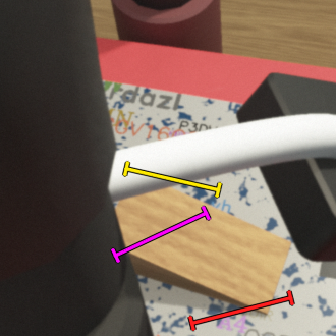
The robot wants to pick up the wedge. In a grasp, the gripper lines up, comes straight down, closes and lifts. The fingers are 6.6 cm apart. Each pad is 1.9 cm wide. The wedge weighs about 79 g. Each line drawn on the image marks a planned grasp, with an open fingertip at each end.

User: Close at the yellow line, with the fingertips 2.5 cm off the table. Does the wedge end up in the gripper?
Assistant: No.
